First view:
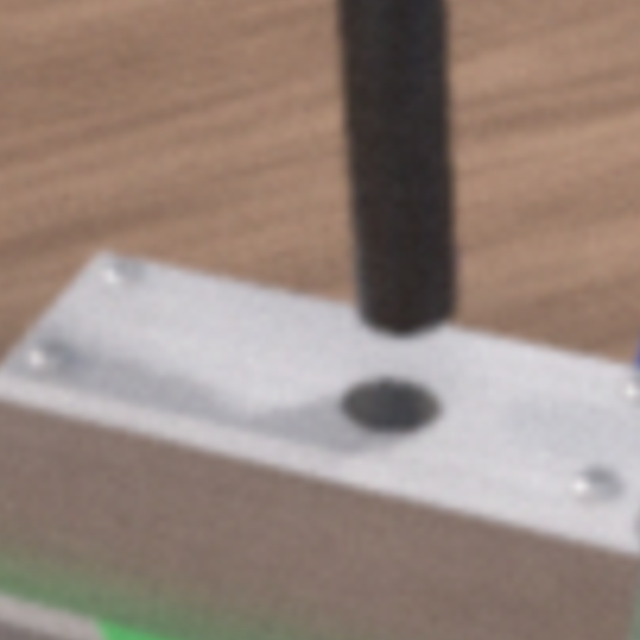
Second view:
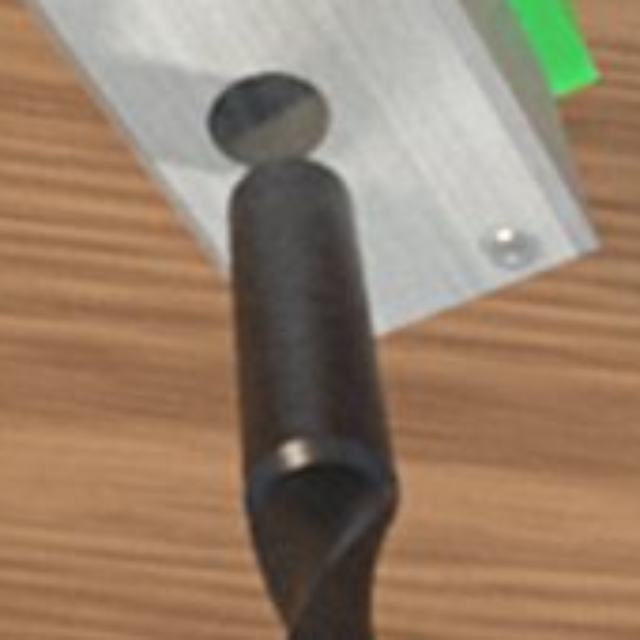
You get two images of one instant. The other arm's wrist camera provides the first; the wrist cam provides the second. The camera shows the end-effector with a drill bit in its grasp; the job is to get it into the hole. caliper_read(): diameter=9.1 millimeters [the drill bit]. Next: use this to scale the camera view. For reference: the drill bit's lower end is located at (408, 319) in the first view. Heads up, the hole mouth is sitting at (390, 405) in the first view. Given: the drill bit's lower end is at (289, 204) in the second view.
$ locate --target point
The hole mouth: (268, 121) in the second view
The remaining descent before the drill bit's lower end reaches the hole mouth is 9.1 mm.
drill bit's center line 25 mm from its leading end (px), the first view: (394, 48)
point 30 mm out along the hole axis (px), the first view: (417, 105)
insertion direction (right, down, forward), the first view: [0.03, 0.78, 0.63]
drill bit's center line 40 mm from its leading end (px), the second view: (332, 599)
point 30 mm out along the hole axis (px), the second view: (304, 417)
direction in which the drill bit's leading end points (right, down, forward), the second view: [0.03, -0.48, 0.88]
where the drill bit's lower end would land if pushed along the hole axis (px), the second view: (279, 125)
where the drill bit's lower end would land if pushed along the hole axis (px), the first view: (400, 404)
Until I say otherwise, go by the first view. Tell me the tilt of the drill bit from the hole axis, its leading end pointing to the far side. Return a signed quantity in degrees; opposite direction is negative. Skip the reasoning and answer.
-5
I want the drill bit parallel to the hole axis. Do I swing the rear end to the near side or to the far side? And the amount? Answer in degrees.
near side, 5 degrees
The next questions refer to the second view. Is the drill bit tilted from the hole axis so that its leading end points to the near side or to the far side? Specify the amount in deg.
far side, 9 degrees
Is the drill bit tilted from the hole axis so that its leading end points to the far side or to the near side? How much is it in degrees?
far side, 9 degrees
